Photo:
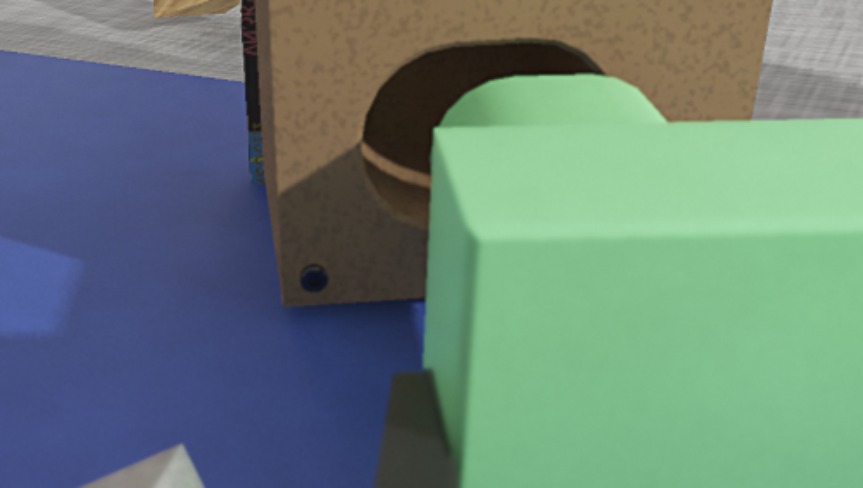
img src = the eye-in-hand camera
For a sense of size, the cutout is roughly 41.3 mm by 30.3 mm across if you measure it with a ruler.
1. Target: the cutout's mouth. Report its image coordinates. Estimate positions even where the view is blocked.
(487, 138)

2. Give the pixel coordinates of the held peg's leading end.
(544, 152)

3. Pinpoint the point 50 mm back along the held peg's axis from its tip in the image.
(626, 300)

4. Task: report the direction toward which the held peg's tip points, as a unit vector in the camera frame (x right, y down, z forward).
[-0.01, -0.51, 0.86]

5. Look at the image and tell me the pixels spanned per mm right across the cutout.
6.0

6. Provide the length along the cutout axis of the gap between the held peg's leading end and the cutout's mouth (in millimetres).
7.0 mm

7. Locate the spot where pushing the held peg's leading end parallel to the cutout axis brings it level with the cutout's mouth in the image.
(532, 137)

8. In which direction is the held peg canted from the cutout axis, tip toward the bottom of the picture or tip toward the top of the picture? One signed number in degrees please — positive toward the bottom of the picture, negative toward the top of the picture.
0

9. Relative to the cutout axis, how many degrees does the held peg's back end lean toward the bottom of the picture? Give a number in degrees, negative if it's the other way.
0
